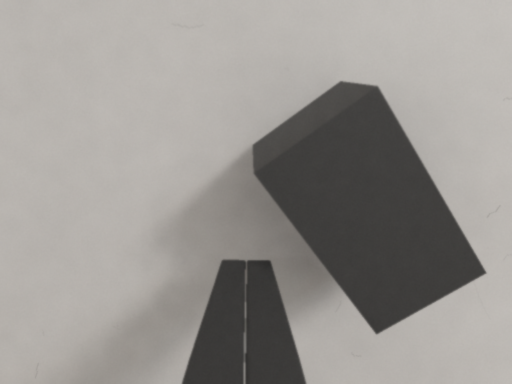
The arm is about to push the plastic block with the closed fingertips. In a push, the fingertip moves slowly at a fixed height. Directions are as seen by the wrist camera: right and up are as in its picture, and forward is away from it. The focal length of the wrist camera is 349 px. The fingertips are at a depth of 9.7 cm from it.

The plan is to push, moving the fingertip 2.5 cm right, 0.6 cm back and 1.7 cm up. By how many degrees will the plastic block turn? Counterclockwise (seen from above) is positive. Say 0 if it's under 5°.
0

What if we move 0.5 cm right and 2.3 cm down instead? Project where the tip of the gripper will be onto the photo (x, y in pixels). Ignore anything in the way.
(265, 356)
